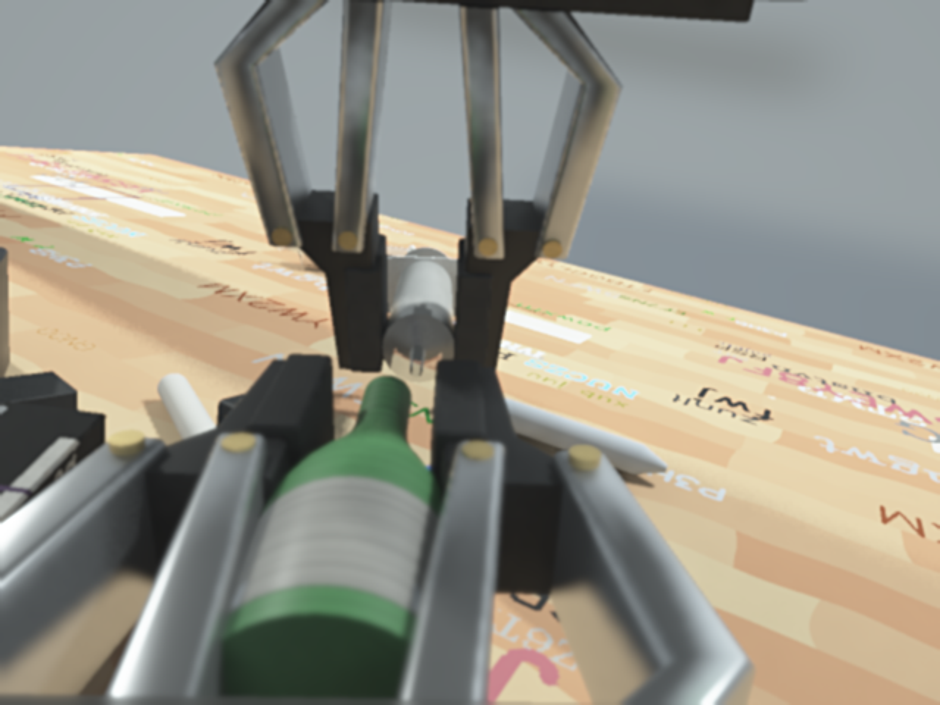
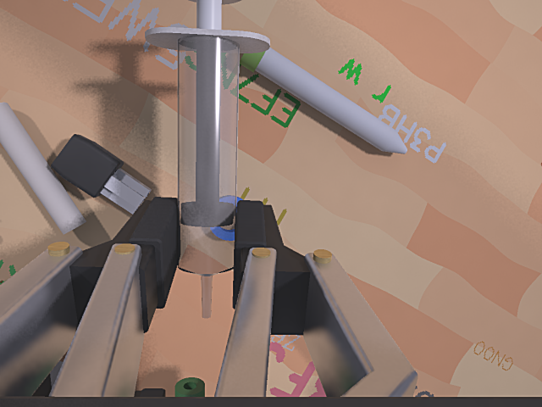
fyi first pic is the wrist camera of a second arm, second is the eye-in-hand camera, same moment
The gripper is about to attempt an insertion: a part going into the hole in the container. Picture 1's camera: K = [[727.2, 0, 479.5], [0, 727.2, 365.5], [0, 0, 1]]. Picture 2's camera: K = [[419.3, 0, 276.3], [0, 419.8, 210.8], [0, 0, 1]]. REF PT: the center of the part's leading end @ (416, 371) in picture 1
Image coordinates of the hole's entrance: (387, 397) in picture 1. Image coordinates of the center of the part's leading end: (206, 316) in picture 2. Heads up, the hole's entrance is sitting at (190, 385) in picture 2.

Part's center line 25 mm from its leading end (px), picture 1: (419, 339)
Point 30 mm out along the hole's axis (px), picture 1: (398, 345)
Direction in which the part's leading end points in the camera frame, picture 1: [0.05, 0.33, -0.94]
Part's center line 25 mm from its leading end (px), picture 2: (207, 242)
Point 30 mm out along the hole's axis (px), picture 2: (191, 300)
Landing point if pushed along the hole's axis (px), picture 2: (205, 379)
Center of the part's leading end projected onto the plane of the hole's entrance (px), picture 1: (410, 414)
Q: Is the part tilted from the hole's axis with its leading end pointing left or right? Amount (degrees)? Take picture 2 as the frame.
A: 1 degree right
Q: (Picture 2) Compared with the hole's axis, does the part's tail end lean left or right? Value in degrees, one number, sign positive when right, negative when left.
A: -1
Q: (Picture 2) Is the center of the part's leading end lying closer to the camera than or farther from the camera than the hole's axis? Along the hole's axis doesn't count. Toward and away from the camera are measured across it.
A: Farther
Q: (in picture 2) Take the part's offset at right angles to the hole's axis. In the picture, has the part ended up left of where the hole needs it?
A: No
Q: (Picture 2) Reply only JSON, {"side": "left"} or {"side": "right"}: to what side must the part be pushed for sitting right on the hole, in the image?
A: {"side": "left"}
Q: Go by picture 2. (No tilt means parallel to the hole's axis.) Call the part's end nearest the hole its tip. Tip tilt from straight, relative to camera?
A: 3° toward the camera.
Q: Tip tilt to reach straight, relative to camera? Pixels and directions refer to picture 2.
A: 3° away from the camera.
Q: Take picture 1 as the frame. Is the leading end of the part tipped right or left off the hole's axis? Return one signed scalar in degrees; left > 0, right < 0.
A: 0
